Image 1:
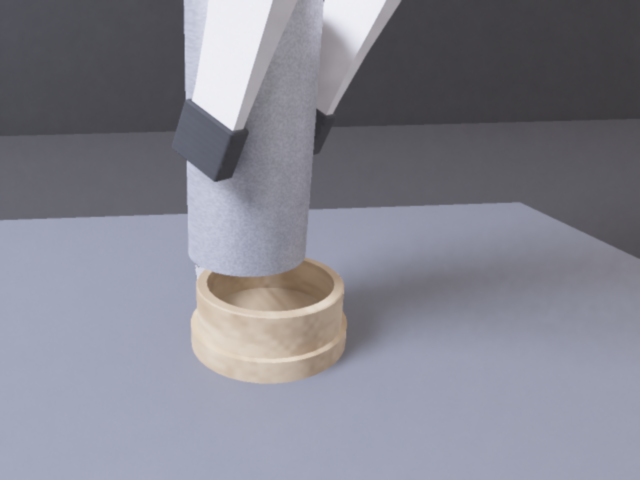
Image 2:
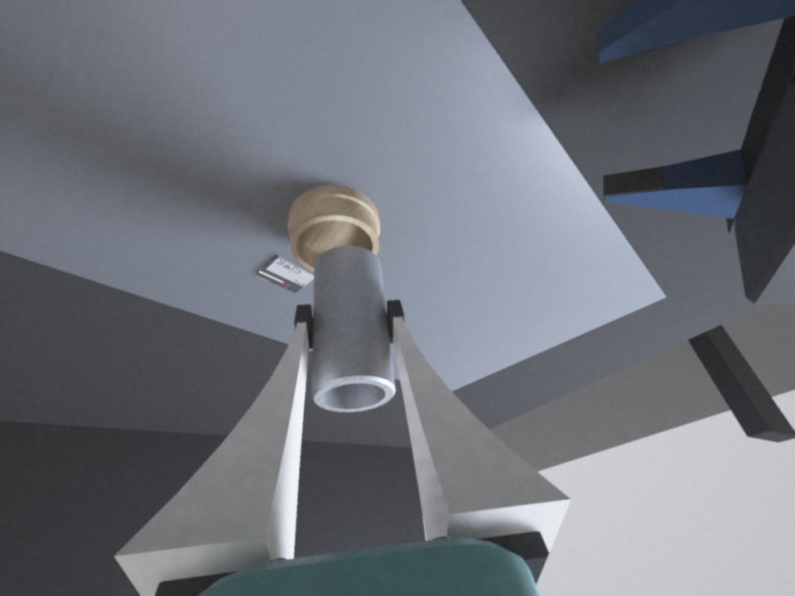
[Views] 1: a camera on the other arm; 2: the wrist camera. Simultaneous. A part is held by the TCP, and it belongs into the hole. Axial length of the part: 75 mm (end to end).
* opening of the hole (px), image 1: [271, 280]
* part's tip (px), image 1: [247, 251]
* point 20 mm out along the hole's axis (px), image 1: [272, 224]
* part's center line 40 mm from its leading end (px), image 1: [251, 125]
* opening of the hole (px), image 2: [335, 248]
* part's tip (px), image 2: [347, 269]
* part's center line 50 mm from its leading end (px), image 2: [351, 347]
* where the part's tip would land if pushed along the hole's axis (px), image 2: [347, 253]
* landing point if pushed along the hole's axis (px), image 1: [247, 283]
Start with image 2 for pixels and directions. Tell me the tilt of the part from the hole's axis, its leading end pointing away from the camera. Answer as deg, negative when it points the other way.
1
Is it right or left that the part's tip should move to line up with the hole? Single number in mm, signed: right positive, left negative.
-6.5
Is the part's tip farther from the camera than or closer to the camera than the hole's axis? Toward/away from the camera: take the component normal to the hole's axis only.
farther
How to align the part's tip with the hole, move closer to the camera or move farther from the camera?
closer
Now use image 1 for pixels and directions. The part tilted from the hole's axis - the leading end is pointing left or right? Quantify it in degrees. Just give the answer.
left, 1°
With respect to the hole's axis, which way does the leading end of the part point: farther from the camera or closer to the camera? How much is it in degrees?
farther, 1°
